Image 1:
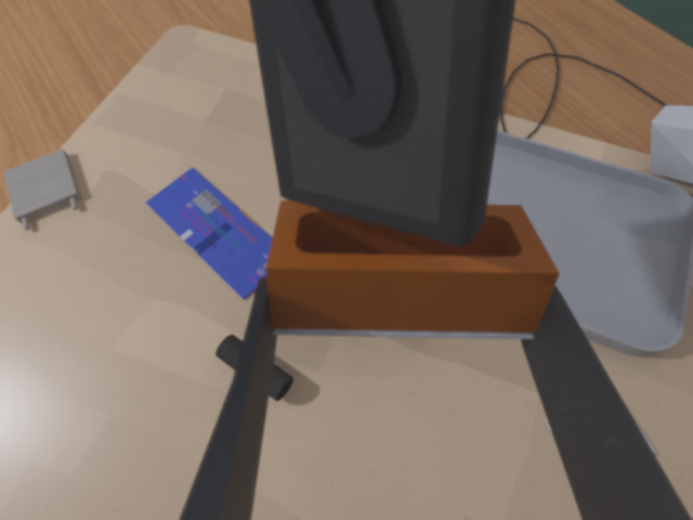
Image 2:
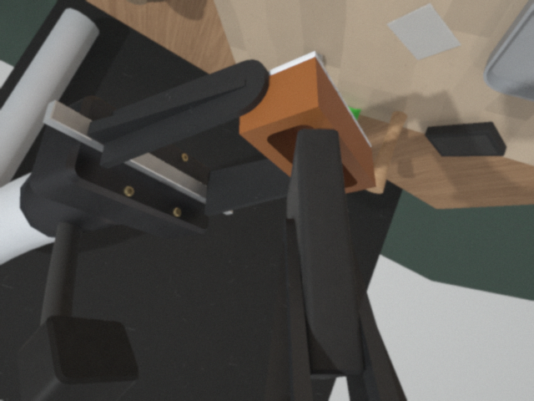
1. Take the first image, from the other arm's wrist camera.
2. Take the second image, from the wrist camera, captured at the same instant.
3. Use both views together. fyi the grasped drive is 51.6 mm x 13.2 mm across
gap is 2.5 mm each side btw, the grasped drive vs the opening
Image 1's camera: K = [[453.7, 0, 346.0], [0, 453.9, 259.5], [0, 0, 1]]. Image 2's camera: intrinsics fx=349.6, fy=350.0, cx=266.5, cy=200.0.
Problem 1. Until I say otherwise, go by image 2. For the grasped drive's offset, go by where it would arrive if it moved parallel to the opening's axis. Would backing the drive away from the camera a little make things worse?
No
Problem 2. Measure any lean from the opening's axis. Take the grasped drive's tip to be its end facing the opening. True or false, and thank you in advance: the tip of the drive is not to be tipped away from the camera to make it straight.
True
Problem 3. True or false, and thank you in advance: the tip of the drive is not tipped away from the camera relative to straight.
False
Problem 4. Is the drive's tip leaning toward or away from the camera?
It's leaning away from the camera.
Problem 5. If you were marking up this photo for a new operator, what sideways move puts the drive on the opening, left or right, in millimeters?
Right, 3.7 mm
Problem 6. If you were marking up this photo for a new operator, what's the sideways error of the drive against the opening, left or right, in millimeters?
Left, 3.7 mm
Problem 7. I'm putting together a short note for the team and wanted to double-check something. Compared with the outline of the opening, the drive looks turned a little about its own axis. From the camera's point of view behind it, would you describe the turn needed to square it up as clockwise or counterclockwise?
Counterclockwise
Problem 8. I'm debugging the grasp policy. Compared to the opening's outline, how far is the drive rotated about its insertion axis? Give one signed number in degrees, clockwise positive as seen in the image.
32°
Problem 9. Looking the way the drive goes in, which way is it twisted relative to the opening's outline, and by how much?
Clockwise, 32°
